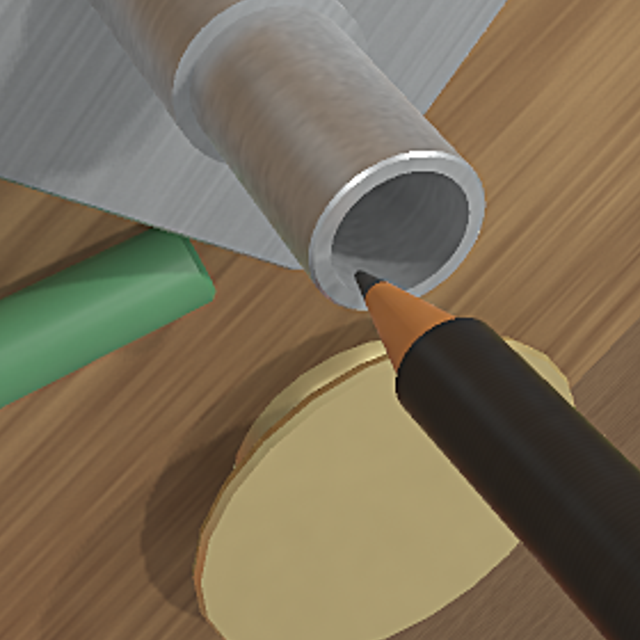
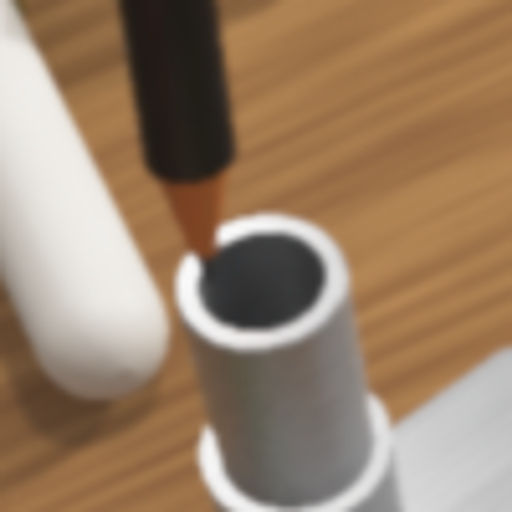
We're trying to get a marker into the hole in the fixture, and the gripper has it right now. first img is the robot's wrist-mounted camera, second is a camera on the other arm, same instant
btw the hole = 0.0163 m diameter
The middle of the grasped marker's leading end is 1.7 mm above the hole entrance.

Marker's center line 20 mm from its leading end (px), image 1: (450, 370)
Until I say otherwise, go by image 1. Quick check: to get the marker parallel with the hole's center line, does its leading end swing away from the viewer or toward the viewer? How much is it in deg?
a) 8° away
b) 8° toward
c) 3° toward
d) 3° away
b
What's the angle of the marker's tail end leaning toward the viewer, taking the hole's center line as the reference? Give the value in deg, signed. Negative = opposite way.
8
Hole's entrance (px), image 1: (402, 235)
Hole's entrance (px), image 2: (260, 280)
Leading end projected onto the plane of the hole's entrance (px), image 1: (352, 265)
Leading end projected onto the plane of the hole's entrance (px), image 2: (210, 289)
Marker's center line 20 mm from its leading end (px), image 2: (189, 151)
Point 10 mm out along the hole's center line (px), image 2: (249, 226)
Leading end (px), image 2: (208, 280)
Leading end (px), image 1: (359, 274)
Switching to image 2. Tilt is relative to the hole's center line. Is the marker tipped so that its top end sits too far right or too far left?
right
